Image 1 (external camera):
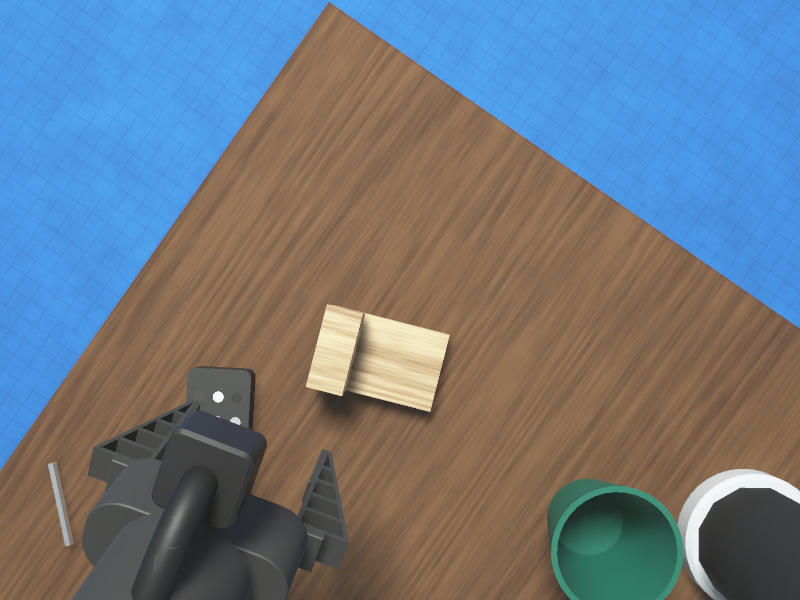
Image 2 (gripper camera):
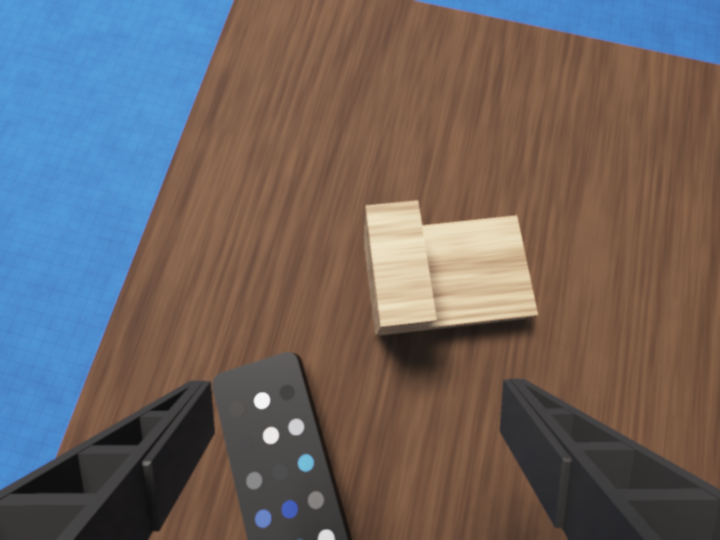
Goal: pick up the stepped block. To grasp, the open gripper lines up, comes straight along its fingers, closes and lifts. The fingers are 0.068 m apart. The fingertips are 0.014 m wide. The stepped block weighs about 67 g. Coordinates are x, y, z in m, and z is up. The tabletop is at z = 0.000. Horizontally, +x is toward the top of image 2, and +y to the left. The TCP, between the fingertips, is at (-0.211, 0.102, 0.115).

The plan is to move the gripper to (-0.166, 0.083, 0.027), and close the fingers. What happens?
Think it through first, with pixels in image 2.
Open fingertips: (324, 288) and (469, 287)
Their height above the table: 0.027 m
Way in: clear.
The fingers overlap it by 0.031 m from their tips.
Width at the pads: 0.024 m
Once gripped, the pads press on it head-on.
Weight: about 67 g
Center of mass: (429, 274)
The pads can hold that.
Answer: It's held firmly, and lifts cleanly.

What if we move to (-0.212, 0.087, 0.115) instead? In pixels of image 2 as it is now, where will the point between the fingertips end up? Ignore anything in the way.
(420, 408)

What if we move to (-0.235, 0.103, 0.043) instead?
(353, 451)

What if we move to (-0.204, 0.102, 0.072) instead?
(357, 372)
